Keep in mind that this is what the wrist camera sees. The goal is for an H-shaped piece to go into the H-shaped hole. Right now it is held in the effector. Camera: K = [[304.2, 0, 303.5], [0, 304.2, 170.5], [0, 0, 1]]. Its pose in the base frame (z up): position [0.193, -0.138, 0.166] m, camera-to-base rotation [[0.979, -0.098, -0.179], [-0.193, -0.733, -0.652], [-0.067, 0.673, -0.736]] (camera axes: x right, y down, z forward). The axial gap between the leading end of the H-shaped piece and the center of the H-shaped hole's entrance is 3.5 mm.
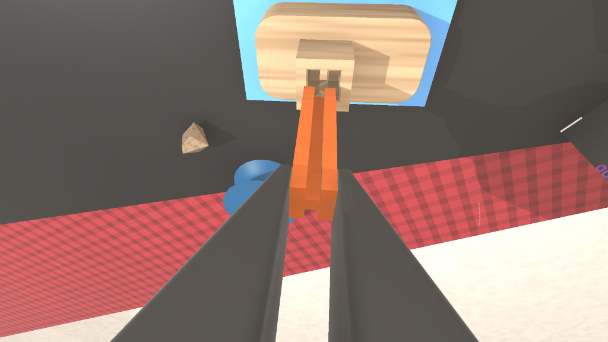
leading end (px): (318, 101)
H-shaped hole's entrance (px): (323, 86)
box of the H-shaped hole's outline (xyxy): [307, 70, 341, 101]
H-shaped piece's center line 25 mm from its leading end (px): (316, 137)
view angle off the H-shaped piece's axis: 30°

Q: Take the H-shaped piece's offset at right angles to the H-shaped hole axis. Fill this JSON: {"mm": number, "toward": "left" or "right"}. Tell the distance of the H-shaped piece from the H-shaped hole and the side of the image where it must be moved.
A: {"mm": 2, "toward": "right"}

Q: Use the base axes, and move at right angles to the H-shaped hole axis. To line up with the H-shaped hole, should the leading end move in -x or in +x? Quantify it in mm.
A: +x, 3 mm

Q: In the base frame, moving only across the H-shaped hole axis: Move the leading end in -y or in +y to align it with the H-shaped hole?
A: +y

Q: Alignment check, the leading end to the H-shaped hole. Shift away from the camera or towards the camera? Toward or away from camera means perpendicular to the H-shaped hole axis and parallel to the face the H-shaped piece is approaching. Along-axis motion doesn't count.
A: towards

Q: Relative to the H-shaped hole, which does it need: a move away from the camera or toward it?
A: toward

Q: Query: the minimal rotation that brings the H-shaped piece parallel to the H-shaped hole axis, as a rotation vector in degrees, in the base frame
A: [0, 0, 0]

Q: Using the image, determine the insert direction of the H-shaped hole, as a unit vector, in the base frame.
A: [0.00, 0.00, -1.00]

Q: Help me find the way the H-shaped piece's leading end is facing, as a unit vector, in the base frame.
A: [0.00, 0.00, -1.00]
